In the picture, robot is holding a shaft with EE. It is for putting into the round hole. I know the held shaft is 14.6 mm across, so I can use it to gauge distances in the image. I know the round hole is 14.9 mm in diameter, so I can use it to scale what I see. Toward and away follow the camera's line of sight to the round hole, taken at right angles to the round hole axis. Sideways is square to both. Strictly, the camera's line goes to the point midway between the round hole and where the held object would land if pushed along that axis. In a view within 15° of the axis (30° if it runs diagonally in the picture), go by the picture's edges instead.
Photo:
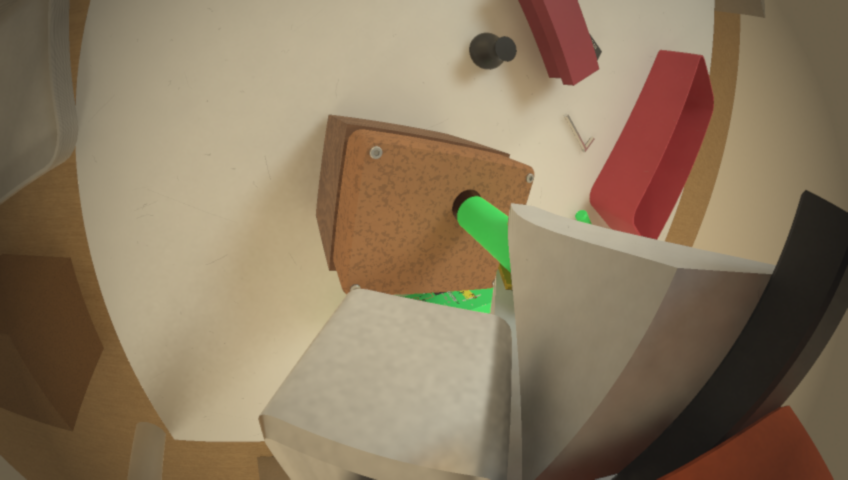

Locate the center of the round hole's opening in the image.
[467, 206]

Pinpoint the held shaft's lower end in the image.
[470, 211]

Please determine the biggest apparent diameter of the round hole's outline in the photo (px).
35 px

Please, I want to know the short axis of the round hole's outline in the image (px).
28 px

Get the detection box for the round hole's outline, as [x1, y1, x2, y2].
[452, 189, 482, 222]

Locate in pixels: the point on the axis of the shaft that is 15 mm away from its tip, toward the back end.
[490, 227]

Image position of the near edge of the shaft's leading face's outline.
[462, 205]

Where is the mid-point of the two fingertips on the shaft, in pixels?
[512, 245]

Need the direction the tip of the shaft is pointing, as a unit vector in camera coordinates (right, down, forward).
[-0.38, -0.48, 0.79]

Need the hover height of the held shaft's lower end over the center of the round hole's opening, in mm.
2.9 mm

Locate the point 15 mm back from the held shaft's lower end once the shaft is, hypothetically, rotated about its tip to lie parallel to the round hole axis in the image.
[490, 225]

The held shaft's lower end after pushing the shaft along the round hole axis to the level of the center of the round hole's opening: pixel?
[466, 208]

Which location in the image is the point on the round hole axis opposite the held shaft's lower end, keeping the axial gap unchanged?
[471, 208]

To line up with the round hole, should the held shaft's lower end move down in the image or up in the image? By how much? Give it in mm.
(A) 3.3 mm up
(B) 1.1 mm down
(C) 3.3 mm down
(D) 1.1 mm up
D

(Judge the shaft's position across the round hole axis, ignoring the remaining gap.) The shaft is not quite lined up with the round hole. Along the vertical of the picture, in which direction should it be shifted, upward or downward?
Upward

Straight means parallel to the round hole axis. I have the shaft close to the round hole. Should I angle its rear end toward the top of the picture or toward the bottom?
Top

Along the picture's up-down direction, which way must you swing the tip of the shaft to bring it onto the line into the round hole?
Downward

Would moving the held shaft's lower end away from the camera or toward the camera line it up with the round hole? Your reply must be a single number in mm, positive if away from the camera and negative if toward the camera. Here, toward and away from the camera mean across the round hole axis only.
-0.5
